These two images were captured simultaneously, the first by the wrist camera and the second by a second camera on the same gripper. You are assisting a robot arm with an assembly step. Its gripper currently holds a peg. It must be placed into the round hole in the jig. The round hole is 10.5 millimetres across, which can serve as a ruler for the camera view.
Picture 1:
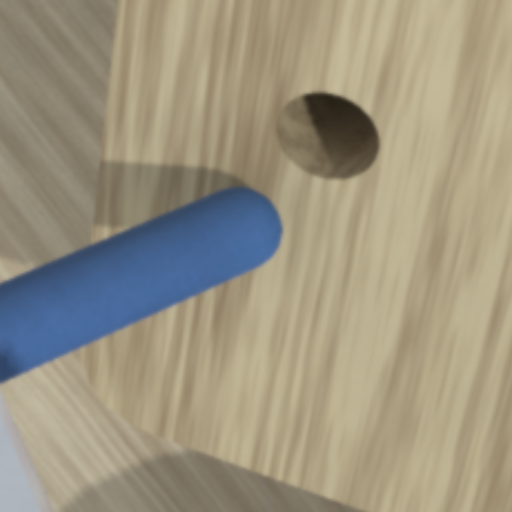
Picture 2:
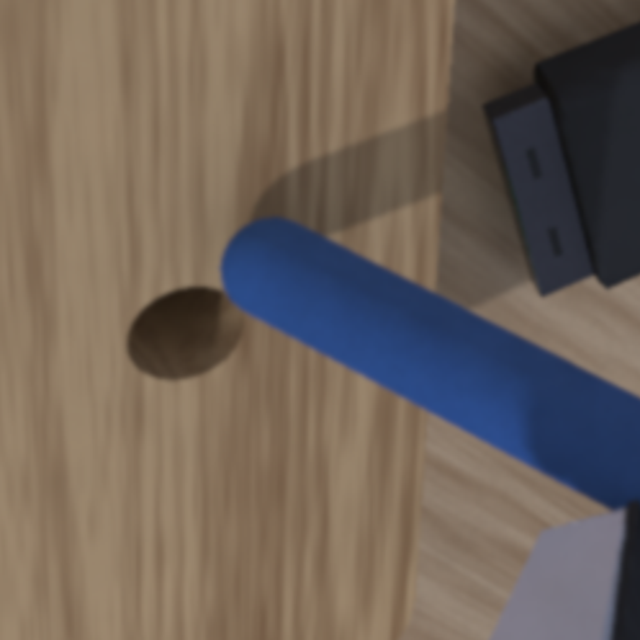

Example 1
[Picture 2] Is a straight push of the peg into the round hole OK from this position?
Not yet. Tilt the peg's tail end 32° left and 7° closer to the camera, pivoting on its leading end. Shift the peg 6.5 mm left and 8.9 mm farther from the camera. Then guide it straight in.
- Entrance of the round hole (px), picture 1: (327, 136)
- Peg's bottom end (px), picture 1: (269, 215)
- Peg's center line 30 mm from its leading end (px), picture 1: (43, 314)
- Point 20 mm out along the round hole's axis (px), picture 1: (279, 244)
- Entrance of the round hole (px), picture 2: (186, 333)
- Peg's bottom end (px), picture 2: (236, 248)
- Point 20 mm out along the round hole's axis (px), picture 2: (234, 481)
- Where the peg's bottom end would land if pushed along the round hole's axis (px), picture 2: (231, 234)
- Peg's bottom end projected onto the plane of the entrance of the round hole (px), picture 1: (274, 204)

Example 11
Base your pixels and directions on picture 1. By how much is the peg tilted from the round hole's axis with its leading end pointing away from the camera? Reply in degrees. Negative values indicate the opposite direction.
-8

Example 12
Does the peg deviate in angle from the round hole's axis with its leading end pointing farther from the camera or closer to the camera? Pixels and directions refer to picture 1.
Closer

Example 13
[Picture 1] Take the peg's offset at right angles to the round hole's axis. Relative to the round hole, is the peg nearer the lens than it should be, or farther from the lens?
Farther

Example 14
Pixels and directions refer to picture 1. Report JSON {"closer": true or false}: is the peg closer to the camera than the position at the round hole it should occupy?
{"closer": false}

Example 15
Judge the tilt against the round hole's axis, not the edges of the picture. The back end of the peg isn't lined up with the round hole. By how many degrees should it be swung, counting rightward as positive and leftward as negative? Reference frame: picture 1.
+31°

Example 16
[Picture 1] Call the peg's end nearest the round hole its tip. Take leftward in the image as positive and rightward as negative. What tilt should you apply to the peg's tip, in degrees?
31°
